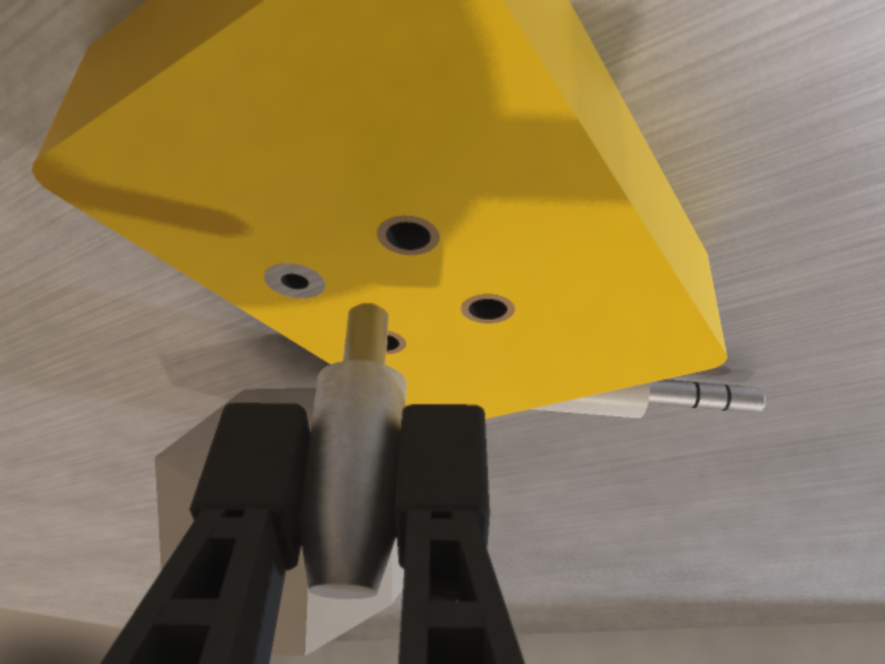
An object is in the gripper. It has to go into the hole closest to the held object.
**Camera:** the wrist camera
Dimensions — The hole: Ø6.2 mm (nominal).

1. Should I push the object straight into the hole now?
No. Shift the object 4 mm right and 5 mm toward the camera. Then guide it straight in.
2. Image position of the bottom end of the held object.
(368, 310)
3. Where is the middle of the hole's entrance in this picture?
(408, 236)
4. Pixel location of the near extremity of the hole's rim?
(410, 221)
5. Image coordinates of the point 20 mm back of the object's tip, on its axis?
(356, 448)
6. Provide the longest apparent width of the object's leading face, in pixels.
28
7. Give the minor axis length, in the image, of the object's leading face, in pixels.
16
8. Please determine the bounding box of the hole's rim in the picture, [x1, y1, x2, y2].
[385, 221, 430, 249]
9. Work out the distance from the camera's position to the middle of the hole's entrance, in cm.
9.5 cm
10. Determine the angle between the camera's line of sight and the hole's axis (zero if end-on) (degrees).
52
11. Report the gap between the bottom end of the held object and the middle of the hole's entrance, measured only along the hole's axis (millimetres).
9
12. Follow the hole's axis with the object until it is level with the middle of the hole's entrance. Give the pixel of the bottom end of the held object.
(375, 256)
